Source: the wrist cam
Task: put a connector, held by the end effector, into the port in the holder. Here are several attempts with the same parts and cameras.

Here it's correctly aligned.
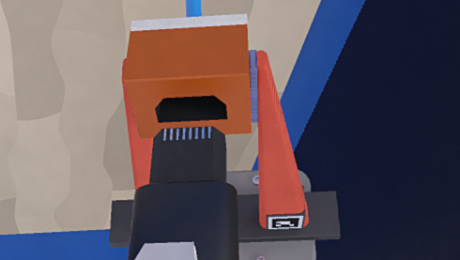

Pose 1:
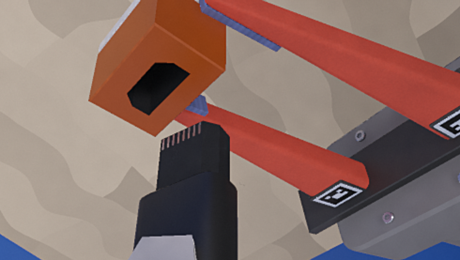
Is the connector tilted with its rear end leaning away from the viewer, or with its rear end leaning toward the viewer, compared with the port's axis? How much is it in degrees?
Toward, 1°

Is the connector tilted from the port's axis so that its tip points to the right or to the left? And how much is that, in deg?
0°

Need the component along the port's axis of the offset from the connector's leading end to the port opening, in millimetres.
11.9 mm

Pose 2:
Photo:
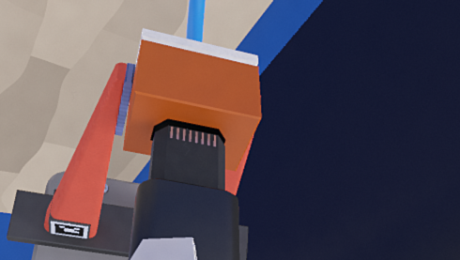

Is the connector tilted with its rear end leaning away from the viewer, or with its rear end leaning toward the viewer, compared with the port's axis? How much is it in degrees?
0°

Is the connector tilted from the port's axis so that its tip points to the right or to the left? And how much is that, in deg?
0°

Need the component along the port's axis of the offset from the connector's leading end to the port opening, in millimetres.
1.6 mm

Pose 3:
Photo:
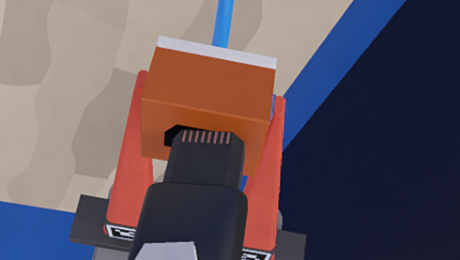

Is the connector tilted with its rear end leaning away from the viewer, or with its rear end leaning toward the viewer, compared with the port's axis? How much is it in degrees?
0°

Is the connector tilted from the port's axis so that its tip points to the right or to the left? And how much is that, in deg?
Right, 1°

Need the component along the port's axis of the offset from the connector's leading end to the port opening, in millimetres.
0.2 mm

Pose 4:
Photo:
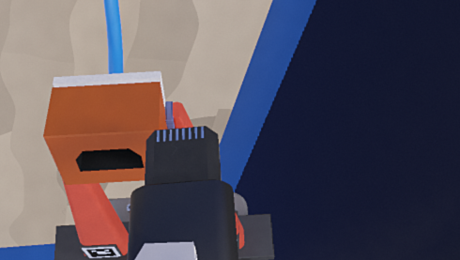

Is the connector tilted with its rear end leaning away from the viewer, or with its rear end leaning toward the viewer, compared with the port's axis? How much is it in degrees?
0°

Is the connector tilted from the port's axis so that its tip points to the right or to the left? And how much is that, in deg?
0°

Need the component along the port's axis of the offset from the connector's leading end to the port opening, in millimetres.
7.9 mm

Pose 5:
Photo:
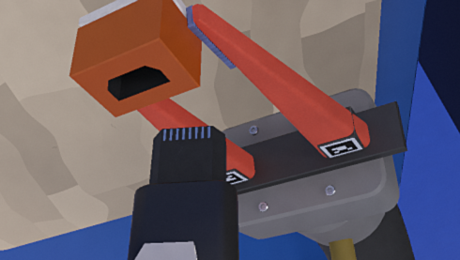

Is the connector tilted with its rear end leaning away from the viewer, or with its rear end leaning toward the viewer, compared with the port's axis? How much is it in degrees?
Toward, 6°

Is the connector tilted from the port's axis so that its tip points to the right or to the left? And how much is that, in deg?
0°

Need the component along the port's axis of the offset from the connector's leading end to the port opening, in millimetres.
25.6 mm
